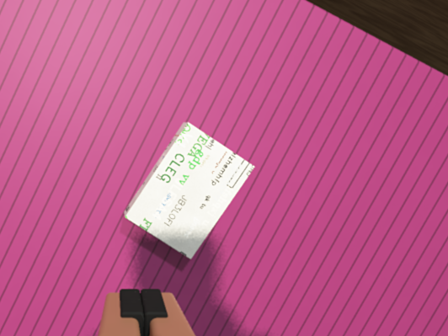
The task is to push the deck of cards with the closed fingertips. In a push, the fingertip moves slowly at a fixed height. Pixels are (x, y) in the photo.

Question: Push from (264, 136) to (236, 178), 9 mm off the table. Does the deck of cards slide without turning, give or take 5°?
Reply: No.
